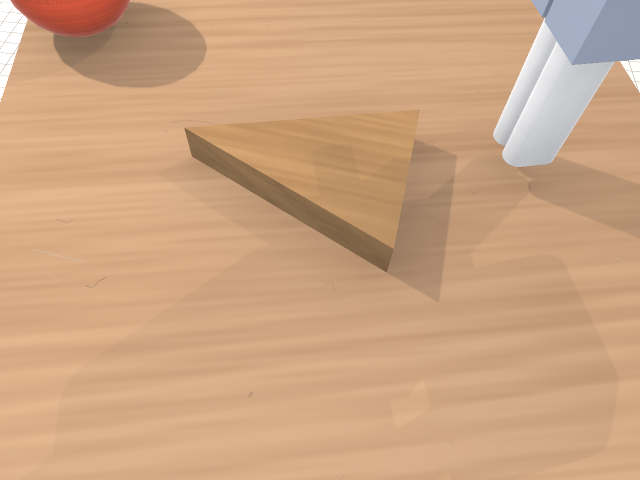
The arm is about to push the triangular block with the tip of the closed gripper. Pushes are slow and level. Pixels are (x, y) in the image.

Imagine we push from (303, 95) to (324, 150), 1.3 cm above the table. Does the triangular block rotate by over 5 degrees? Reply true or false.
false
